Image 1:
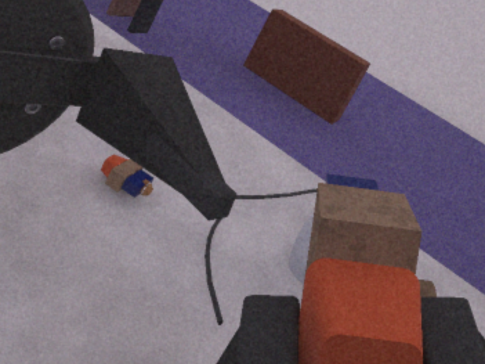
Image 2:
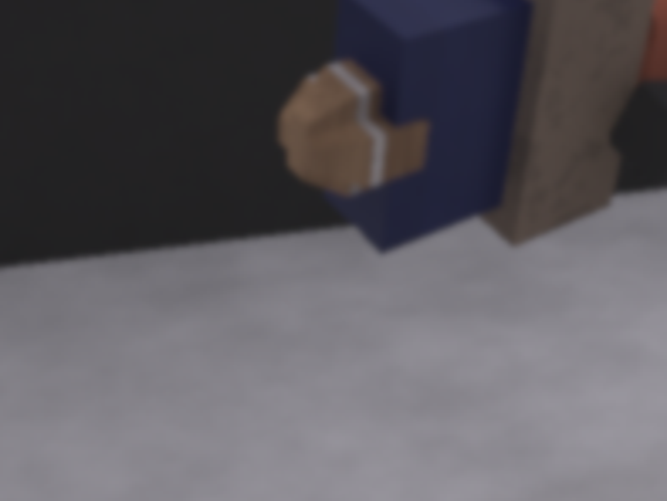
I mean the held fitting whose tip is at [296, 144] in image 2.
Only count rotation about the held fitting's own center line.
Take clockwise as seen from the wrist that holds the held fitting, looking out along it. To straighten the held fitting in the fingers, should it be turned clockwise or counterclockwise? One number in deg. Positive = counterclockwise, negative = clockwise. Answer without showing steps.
8
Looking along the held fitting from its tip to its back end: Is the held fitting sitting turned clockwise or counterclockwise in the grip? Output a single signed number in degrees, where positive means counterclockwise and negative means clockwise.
8
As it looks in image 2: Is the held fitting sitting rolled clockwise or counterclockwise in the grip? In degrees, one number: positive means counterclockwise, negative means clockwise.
8
